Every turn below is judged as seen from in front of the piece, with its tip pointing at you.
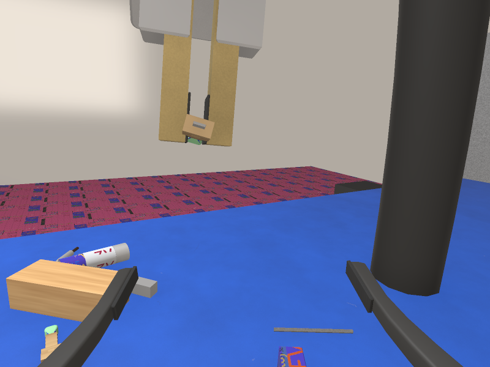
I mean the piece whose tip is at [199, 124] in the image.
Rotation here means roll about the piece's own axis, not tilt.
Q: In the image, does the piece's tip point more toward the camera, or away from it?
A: Toward
